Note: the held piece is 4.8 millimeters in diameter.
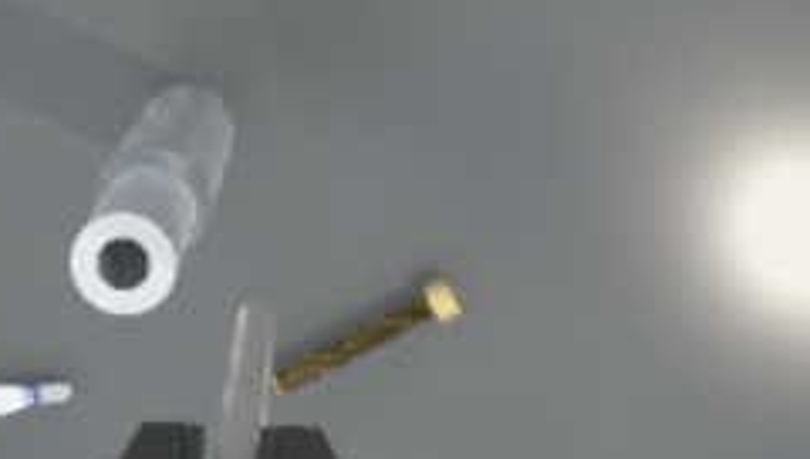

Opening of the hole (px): [123, 264]
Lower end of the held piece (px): [256, 318]
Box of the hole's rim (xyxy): [96, 237, 150, 290]
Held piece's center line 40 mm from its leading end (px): [240, 442]
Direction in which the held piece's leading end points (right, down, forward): [0.11, -0.30, 0.95]
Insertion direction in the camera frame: [0.11, -0.30, 0.95]
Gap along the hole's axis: 12 mm
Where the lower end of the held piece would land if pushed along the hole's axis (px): [259, 292]
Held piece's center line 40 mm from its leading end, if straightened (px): [240, 442]
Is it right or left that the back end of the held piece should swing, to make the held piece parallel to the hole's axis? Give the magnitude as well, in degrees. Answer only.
0°
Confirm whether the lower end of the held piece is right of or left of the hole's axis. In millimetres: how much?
Right, 19 mm
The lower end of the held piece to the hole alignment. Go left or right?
Left
